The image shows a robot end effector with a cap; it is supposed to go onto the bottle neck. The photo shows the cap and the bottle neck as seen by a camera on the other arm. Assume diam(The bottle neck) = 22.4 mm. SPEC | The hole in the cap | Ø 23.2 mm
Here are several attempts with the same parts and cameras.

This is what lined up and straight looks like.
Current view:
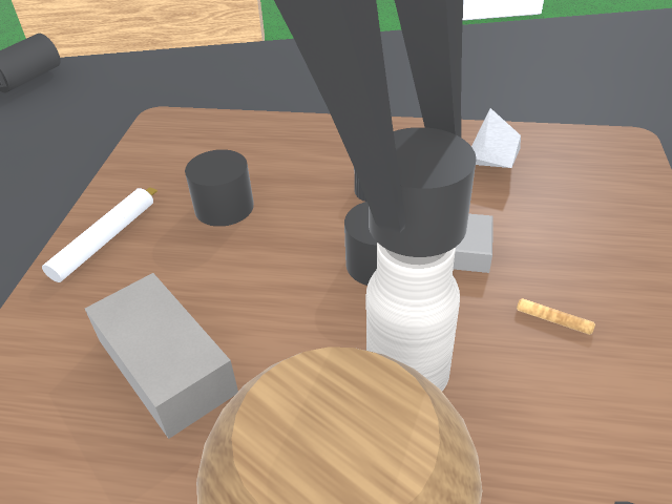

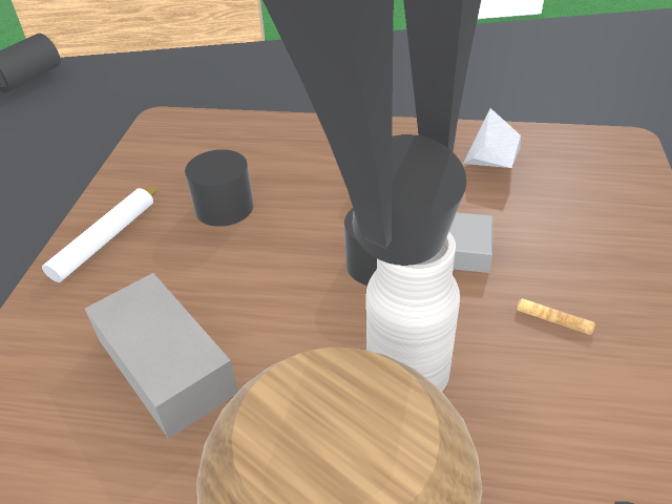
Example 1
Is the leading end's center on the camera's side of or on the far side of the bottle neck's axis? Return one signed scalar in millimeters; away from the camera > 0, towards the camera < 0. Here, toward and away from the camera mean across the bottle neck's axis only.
+2.5

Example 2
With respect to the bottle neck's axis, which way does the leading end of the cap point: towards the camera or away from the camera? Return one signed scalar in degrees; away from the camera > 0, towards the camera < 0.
+14

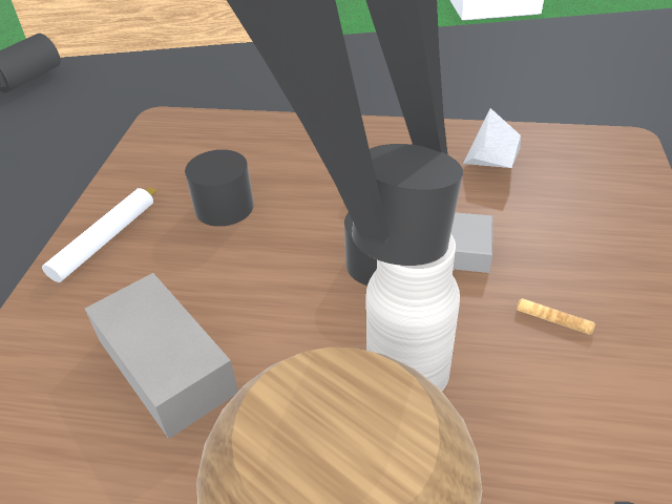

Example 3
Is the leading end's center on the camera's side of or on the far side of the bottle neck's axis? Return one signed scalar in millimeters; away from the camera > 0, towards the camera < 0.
-1.9

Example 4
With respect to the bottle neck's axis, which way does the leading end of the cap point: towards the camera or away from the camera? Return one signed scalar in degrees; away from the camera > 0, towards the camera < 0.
-10

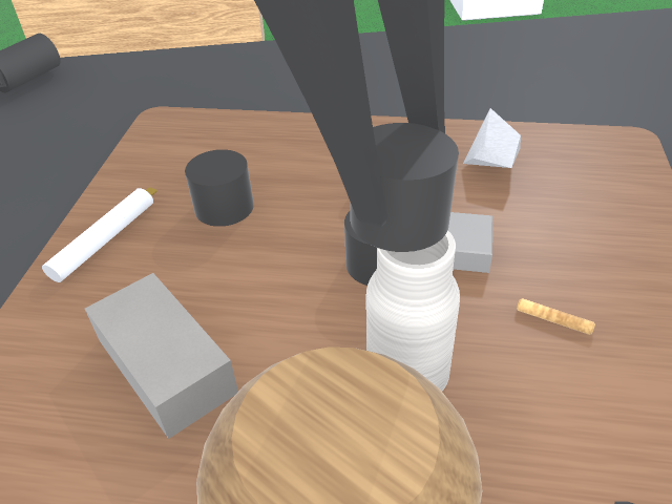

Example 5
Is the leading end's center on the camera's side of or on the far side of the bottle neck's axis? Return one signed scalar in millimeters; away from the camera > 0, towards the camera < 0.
-0.7

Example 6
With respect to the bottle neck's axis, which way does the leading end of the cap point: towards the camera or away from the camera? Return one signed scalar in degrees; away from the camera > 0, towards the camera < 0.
-2

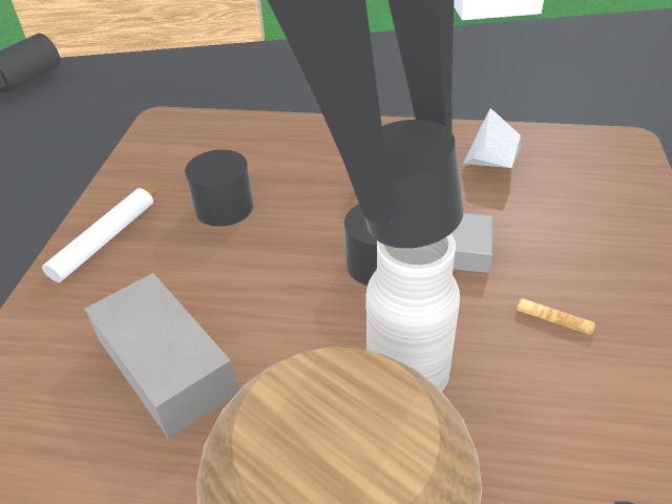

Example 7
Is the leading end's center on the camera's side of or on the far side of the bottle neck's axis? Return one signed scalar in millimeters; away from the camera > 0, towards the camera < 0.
+2.3

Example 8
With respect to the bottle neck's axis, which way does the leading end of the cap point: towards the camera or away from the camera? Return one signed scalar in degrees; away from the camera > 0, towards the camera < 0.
0

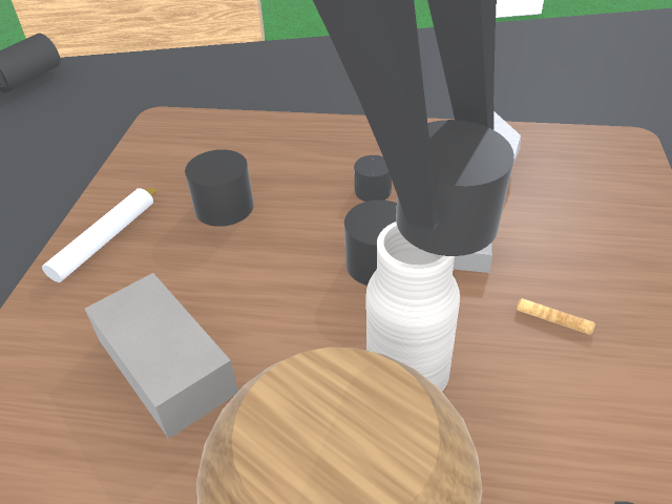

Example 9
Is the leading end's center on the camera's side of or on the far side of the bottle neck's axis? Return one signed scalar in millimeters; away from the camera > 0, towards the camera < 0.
-3.3

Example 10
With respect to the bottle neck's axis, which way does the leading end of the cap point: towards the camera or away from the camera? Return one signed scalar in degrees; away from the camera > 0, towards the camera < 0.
+2

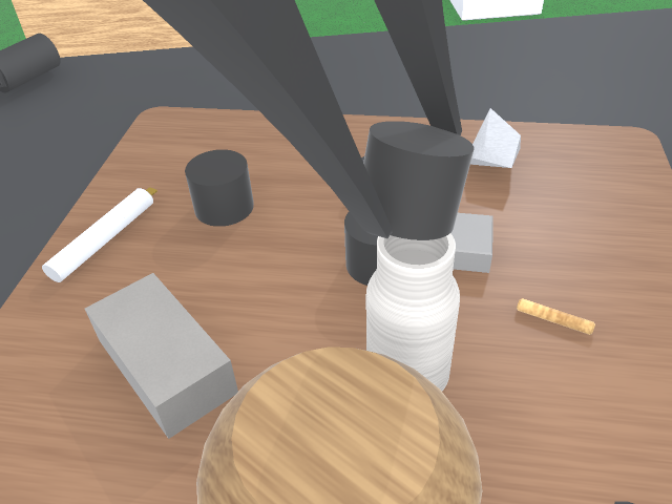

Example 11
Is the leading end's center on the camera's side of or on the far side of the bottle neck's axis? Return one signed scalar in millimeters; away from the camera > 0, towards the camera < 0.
-1.4

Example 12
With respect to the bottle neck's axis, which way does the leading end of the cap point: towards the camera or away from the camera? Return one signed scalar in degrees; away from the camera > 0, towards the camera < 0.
-16

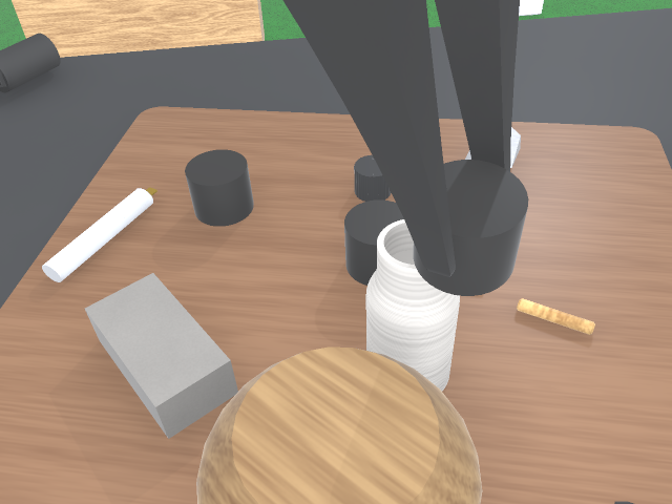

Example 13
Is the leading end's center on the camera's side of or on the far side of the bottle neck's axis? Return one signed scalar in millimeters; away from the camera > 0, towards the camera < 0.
-6.7

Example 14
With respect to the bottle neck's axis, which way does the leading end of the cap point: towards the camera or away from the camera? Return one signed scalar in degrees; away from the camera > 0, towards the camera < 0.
+7
